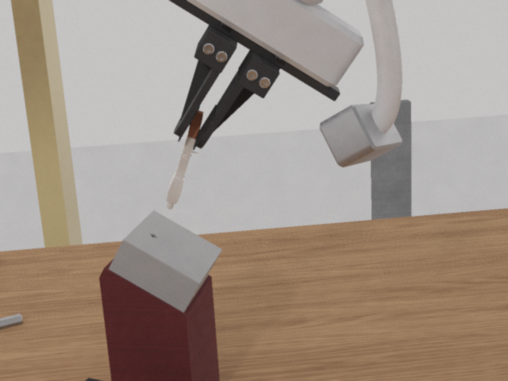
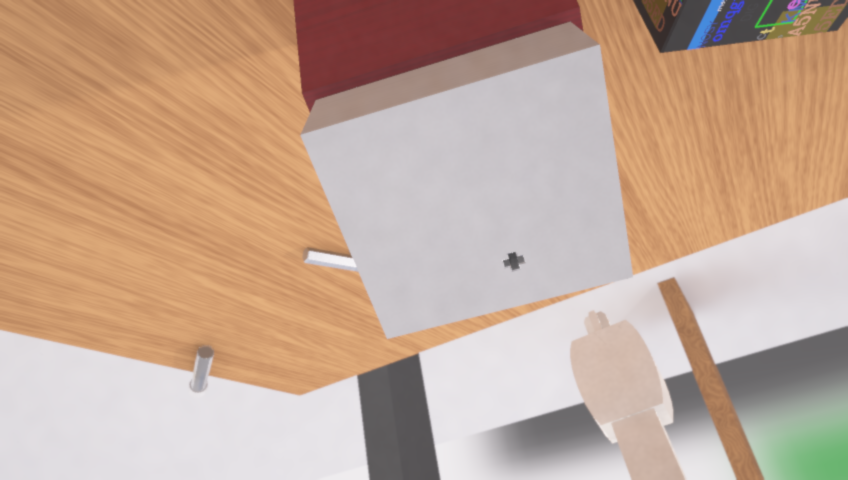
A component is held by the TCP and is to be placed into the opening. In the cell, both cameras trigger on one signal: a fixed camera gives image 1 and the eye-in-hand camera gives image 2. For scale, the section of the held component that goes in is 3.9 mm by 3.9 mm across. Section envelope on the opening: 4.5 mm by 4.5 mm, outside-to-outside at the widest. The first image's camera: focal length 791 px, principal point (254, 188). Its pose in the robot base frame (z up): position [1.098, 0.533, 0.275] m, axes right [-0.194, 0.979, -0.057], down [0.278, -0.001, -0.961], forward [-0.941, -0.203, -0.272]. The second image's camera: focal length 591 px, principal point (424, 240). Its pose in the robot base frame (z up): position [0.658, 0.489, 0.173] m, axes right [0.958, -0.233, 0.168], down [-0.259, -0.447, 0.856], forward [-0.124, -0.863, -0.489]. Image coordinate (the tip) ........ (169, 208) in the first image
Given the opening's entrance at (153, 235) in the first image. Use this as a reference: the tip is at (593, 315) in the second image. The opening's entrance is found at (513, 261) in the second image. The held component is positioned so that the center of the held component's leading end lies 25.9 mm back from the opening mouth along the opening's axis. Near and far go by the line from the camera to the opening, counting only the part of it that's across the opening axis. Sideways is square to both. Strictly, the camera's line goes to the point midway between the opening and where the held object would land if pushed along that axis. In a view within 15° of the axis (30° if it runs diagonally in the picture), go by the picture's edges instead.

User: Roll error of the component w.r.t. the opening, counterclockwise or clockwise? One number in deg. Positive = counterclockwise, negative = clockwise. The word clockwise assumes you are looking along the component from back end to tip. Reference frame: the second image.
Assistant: 13
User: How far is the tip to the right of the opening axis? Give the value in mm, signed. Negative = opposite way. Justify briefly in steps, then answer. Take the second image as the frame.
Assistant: Tip at (593, 315), opening at (513, 261)
Gap along the axis ≈ 25.9 mm
Pushed straight in, it lands at (560, 240)
Its miss has a component of 50.9 px right
Scale that way ≈ 4.75 px/mm
Offset = 50.9 / 4.75 = 10.7 mm
Answer: 10.7
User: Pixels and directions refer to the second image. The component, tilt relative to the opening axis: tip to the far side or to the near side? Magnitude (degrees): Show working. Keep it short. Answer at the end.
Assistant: Tip at (593, 315)
20 mm back along its center line: (633, 414)
If it were straight, that would be at (631, 400)
The difference has a component of 15.2 px to the far side
At about 4.76 px/mm, that's 15.2 / 4.76 = 3.2 mm
Its back end leans asin(3.2 / 20) = 9° that way, so its tip points to the near side
Answer: 9° to the near side
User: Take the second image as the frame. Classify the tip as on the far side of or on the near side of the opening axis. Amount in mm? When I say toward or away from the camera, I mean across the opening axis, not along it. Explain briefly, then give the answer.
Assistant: The second image: tip at (593, 315), opening at (513, 261)
The first image: tip at (169, 208), opening at (153, 235)
Let g be the gap along the axis, d the offset away from the second image's camera, and s the offset to the right in the second image
s ≈ 10.7 mm
In the second image it looks 12.8 mm out along the axis: 0.55 g + 0.83 d - 0.06 s = 12.8
In the first image it looks 18.5 mm out along the axis: 0.9 g + 0.01 d - 0.44 s = 18.5
Solving: g = 25.8 mm, d = -0.9 mm
Answer: 0.9 mm to the near side
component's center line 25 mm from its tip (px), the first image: (181, 170)
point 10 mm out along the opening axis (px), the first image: (160, 222)
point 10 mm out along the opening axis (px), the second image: (521, 288)
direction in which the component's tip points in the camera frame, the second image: [-0.07, -0.63, 0.77]
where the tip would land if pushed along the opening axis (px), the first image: (151, 243)
